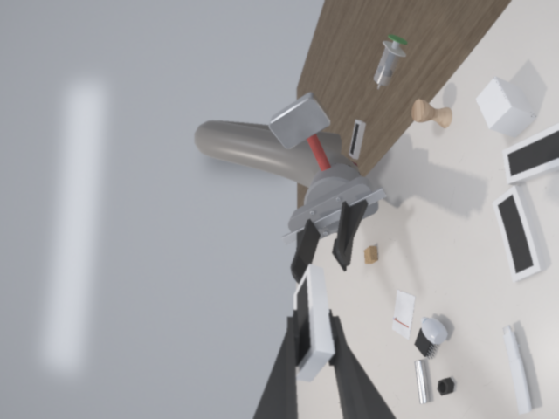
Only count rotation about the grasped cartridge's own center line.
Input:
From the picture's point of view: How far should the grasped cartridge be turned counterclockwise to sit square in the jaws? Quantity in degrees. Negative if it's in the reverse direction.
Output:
19
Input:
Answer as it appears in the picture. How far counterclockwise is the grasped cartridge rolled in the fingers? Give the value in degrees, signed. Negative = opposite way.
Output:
-19
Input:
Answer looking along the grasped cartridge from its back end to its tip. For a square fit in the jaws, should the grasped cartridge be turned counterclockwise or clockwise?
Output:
Counterclockwise
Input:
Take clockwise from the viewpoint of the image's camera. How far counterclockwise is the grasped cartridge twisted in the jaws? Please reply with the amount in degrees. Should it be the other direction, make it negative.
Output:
-19
